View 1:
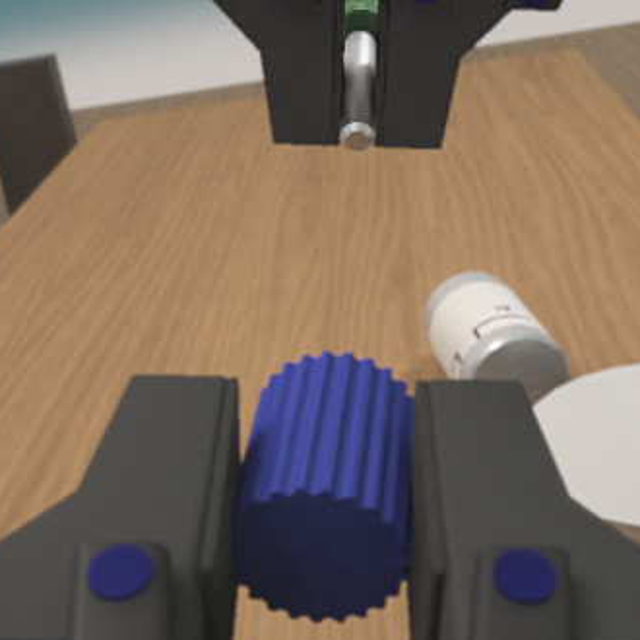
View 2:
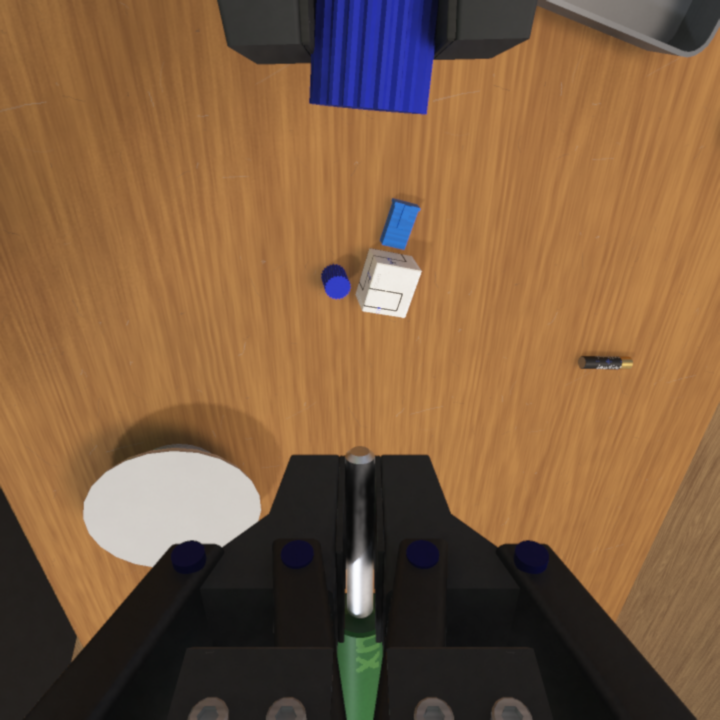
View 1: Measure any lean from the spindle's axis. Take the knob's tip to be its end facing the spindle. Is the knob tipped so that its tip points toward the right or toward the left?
Its tip points toward the right.
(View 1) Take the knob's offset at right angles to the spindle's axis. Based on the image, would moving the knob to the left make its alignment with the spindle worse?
Yes
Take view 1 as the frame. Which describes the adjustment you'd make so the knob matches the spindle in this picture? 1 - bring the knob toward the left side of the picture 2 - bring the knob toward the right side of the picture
2
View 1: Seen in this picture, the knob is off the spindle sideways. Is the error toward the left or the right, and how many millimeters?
Toward the left, 1.1 mm
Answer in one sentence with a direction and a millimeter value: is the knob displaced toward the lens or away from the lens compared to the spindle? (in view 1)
It is displaced 3.2 mm away from the lens.
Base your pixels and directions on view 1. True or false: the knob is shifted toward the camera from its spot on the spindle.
False
